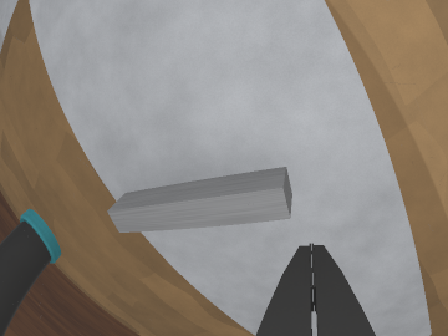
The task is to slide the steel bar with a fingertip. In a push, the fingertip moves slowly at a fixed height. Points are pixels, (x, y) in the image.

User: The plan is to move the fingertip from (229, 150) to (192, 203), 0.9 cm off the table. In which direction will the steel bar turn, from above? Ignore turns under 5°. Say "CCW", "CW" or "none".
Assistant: CW
